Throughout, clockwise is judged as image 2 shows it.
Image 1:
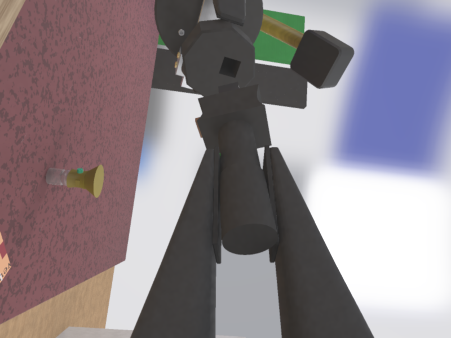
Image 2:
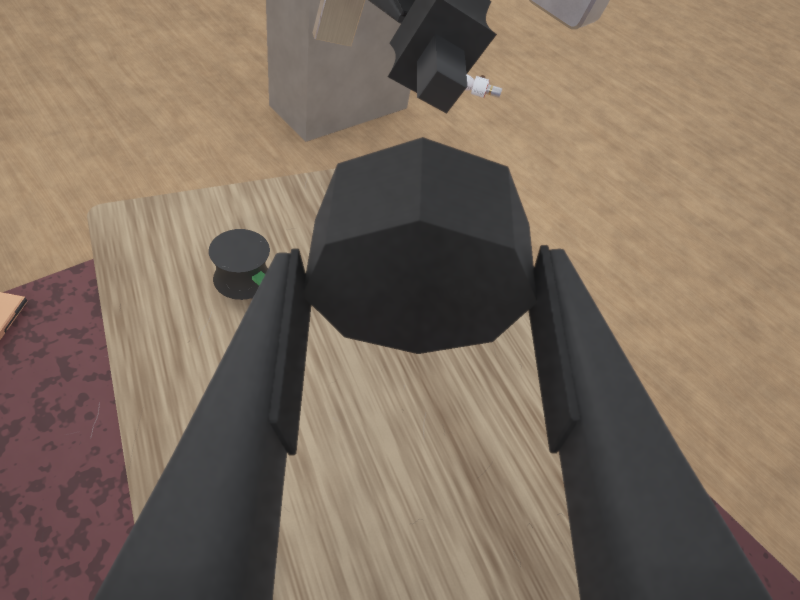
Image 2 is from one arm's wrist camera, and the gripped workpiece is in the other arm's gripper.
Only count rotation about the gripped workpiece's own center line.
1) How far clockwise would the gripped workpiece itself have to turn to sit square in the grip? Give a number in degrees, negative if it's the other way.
-11
